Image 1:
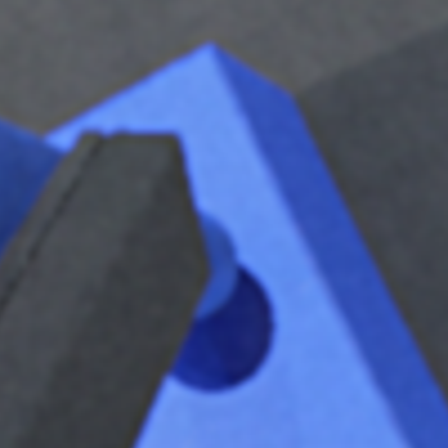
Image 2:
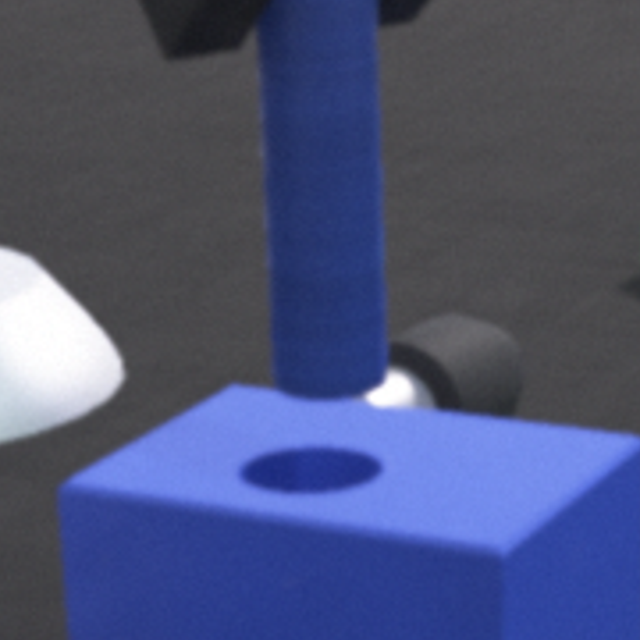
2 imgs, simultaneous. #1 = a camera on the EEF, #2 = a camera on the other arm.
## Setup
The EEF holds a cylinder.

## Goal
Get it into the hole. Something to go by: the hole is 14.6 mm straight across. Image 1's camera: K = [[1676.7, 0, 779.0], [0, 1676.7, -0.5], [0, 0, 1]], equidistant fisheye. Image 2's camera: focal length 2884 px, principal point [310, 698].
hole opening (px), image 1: [211, 324]
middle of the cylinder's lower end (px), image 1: [185, 263]
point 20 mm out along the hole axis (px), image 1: [141, 313]
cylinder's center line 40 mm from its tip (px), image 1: [18, 207]
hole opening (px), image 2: [310, 469]
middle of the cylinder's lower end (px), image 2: [330, 382]
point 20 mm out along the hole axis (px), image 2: [302, 275]
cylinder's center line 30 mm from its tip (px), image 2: [318, 74]
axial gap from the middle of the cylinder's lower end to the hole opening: 10.6 mm
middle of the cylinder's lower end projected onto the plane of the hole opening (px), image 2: [334, 486]
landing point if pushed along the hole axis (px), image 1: [219, 272]
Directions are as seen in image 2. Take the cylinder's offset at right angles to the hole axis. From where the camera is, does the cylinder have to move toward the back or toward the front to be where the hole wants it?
back
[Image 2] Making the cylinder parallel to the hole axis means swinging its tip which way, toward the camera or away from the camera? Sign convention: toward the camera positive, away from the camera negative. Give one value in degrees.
1
